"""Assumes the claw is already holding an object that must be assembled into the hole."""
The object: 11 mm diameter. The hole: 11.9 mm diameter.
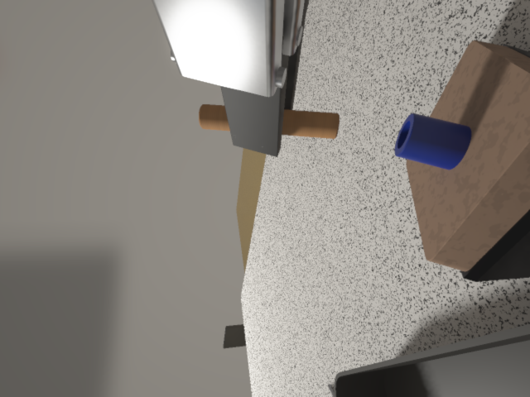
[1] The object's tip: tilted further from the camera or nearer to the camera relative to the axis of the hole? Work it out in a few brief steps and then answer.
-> Tip at (337, 126)
50 mm back along its center line: (225, 118)
If it were straight, that would be at (230, 99)
The difference has a component of 2.9 px nearer to the camera
At about 0.71 px/mm, that's 2.9 / 0.71 = 4.1 mm
Its tail end leans asin(4.1 / 50) = 5° that way, so its tip points further from the camera
Final answer: Further

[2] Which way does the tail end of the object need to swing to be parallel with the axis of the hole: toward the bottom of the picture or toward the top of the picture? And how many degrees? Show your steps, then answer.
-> Tip at (337, 126)
50 mm back along its center line: (225, 118)
If it were straight, that would be at (230, 99)
The difference has a component of 19.4 px toward the bottom of the picture
At about 2.29 px/mm, that's 19.4 / 2.29 = 8.5 mm
Its tail end leans asin(8.5 / 50) = 10° that way, so its tip points toward the top of the picture
Final answer: Up, 10°
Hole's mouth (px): (403, 134)
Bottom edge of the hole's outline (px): (398, 148)
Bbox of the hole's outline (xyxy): [397, 120, 410, 148]
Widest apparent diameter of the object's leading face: 23 px
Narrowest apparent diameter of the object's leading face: 3 px
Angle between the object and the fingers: 93°
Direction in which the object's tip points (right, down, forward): [0.99, 0.10, -0.09]
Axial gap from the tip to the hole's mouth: 27.5 mm
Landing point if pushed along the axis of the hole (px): (401, 142)
